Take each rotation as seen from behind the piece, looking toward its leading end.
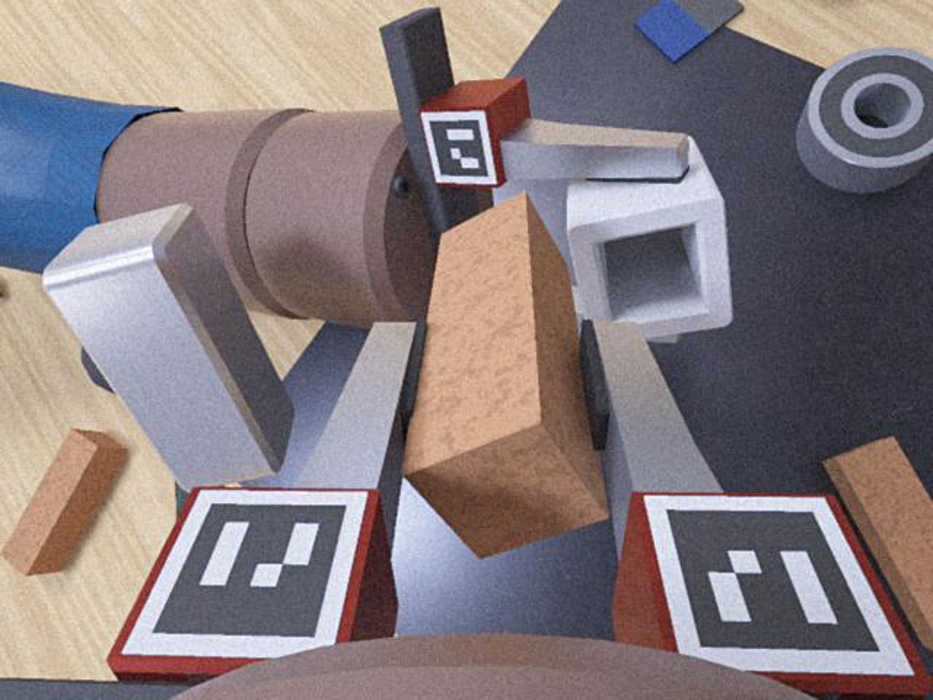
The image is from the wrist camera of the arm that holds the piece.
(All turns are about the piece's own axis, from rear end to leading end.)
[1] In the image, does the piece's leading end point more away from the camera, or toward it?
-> Away

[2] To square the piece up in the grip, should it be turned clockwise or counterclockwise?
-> Clockwise

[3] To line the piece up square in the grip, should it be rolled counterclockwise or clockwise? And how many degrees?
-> Clockwise, 29°
